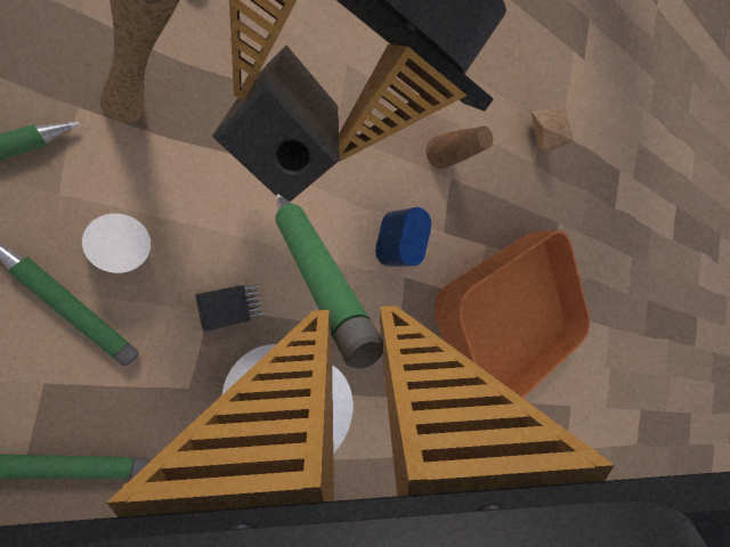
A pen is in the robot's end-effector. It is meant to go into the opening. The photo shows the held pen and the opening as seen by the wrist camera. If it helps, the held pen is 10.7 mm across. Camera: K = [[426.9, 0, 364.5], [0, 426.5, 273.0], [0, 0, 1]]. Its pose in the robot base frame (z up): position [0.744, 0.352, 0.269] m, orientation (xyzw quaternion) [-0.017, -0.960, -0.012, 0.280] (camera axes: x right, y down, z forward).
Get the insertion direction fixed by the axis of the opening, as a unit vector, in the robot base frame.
[-0.40, -0.57, -0.71]
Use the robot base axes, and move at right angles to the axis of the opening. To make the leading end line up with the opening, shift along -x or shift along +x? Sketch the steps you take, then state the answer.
Move right ≈ 2.3 mm, along [-0.91, 0.24, 0.33]
Move to the far side ≈ -16.7 mm, along [-0.02, 0.78, -0.62]
x: 2.3 × -0.91 + -16.7 × -0.02 = -1.8 mm
Answer: -x
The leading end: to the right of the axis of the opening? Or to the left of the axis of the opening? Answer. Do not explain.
Left
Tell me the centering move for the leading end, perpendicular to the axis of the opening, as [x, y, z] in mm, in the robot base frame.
[-1.9, -12.6, 11.1]
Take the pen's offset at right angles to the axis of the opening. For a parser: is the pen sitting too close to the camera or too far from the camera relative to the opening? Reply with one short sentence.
It is too far from the camera.
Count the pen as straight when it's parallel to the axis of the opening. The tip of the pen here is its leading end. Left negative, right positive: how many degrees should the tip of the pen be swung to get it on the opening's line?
19°
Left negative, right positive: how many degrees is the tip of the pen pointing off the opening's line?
-19°
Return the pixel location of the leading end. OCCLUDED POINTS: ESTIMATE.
(278, 195)
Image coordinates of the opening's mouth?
(292, 157)
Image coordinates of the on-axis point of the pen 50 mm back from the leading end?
(316, 265)
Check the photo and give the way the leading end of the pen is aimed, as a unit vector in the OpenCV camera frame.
[-0.39, -0.56, 0.73]
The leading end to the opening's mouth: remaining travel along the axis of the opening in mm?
0.3 mm
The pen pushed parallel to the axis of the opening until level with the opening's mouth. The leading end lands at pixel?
(278, 195)
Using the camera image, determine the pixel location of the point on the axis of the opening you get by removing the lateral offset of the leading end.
(292, 157)
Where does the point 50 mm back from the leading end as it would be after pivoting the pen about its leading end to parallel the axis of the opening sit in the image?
(260, 271)
